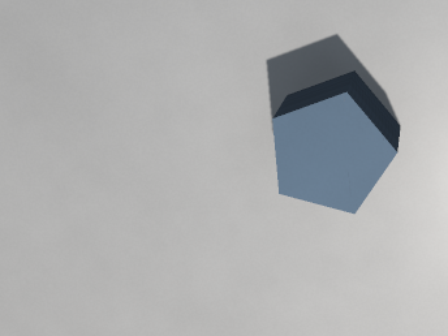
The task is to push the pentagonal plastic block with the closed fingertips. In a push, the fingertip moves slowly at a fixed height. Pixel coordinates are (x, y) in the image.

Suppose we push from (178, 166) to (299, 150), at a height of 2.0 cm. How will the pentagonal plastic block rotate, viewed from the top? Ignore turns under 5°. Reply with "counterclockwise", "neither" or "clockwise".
neither
